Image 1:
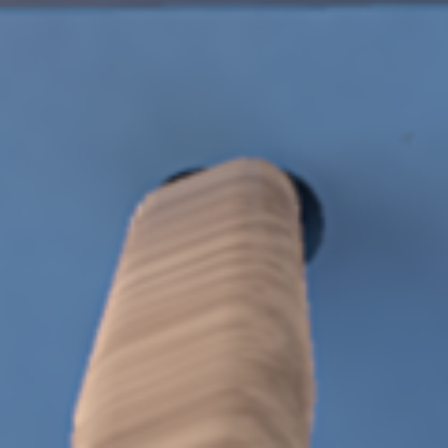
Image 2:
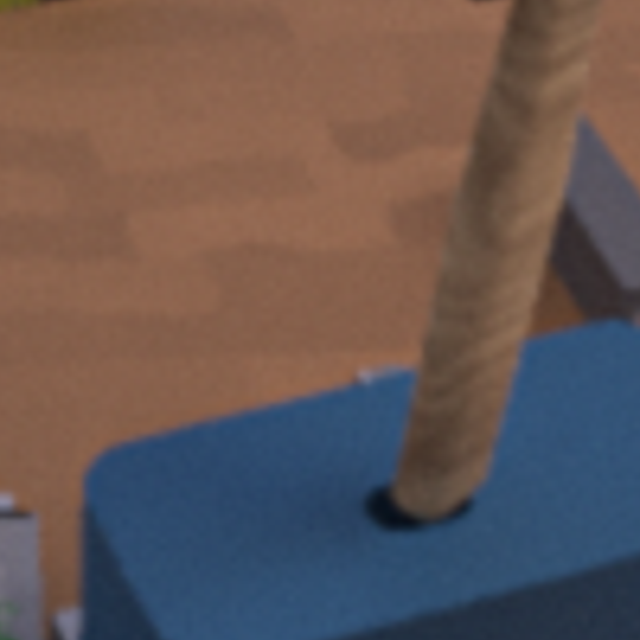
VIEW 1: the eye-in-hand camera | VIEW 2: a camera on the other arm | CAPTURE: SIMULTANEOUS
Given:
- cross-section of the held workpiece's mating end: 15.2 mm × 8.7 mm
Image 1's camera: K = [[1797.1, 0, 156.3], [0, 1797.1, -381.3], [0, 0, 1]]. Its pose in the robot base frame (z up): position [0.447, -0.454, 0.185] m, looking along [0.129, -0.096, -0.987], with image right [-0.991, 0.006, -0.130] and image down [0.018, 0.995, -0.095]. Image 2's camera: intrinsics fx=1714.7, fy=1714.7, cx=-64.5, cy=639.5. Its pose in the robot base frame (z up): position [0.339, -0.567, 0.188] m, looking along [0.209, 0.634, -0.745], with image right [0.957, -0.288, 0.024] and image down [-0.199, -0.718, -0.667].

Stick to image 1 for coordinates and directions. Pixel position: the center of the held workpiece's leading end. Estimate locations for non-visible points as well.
(215, 210)
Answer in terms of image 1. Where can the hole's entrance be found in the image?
(235, 223)
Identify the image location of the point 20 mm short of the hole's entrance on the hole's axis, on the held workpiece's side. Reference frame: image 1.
(231, 282)
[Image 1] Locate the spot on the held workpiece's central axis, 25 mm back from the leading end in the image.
(207, 285)
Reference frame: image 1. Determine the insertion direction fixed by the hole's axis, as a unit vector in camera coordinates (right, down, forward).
[0.06, 0.10, 0.99]
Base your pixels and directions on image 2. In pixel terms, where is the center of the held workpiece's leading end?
(434, 501)
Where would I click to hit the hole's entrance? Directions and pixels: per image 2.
(417, 502)
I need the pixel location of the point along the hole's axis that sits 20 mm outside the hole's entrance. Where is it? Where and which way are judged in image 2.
(442, 398)
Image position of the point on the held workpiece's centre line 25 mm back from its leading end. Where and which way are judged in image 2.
(466, 368)
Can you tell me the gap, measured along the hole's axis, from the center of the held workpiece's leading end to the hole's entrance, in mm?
1
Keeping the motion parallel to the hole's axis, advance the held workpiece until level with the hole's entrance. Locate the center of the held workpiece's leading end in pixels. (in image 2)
(433, 506)
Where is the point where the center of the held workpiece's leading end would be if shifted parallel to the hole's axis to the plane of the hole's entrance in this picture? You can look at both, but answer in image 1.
(215, 207)
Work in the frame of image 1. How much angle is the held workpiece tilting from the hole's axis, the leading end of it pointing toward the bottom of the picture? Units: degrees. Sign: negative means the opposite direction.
0
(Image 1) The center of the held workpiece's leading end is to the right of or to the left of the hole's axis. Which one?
Left
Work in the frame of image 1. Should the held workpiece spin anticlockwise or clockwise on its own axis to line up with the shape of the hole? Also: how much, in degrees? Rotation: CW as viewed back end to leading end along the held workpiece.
20 degrees clockwise
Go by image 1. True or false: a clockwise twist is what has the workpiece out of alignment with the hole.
False
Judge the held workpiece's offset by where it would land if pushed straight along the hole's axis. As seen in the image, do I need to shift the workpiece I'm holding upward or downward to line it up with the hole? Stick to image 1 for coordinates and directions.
downward
